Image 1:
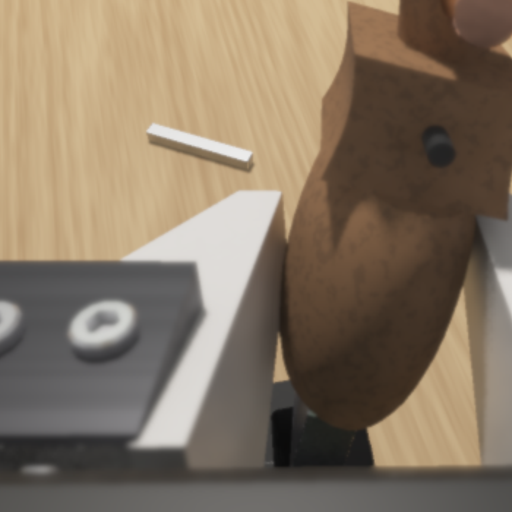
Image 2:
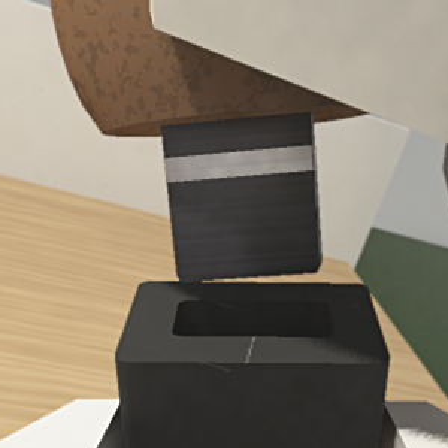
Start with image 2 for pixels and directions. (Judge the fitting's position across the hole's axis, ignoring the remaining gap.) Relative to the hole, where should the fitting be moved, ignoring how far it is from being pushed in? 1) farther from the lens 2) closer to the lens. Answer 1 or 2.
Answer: 2
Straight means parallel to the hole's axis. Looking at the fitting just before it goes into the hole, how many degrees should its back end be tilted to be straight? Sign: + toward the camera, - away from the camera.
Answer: +19°
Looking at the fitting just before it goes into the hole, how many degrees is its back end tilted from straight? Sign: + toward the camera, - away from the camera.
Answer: -19°
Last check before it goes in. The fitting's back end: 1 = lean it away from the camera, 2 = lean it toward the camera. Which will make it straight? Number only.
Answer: 2
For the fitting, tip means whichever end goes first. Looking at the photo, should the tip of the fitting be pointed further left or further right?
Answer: It should be pointed further left.
